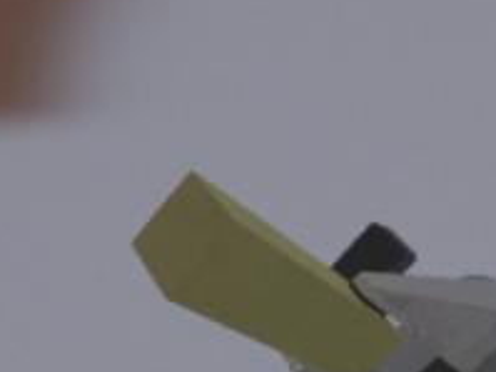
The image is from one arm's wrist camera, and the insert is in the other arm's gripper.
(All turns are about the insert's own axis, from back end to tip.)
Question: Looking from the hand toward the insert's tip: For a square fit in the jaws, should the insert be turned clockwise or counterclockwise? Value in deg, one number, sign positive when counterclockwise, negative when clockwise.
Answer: 4

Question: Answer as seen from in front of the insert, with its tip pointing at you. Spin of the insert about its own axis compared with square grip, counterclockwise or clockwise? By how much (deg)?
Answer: Counterclockwise, 4 degrees
